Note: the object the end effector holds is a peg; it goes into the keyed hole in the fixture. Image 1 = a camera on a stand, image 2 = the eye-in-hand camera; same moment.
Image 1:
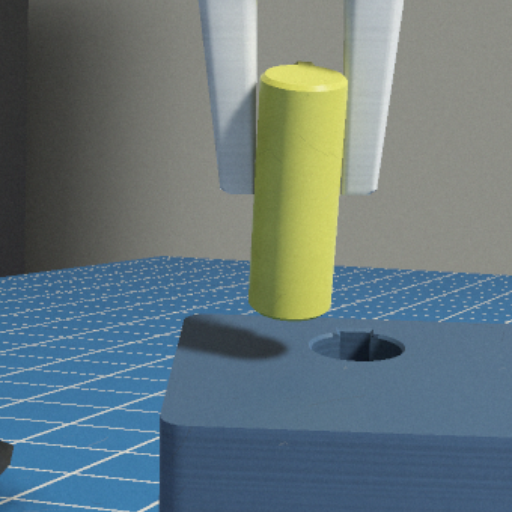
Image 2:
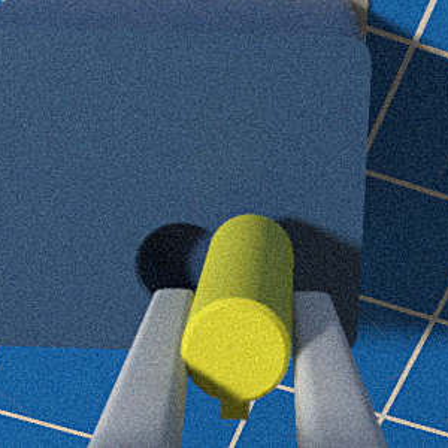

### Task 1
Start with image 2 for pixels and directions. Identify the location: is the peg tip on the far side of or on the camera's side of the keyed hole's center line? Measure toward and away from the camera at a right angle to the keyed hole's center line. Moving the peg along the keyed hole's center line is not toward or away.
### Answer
camera's side
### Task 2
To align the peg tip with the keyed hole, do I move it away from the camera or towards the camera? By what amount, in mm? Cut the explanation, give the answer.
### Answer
8 mm away
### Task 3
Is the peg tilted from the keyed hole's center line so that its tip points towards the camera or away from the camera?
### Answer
away
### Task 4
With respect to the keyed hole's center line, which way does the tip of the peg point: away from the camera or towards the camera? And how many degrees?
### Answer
7° away
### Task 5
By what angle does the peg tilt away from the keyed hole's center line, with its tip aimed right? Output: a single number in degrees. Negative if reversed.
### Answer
2
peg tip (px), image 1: (289, 306)
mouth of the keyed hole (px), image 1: (356, 346)
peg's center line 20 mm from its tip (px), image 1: (297, 187)
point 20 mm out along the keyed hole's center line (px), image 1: (362, 228)
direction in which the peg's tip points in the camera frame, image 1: [-0.05, 0.91, 0.42]
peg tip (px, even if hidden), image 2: (251, 254)
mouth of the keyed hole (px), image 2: (182, 266)
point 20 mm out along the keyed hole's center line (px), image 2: (170, 326)
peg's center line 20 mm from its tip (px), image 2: (244, 299)
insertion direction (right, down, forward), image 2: [0.02, -0.23, 0.97]
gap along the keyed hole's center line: 8 mm
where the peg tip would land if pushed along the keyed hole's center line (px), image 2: (252, 232)
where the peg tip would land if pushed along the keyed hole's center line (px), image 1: (287, 355)
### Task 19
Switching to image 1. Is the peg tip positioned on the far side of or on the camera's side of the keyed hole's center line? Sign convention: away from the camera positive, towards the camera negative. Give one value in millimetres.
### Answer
-7
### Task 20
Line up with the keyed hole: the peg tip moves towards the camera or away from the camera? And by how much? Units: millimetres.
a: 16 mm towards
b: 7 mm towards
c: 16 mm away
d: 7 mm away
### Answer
d
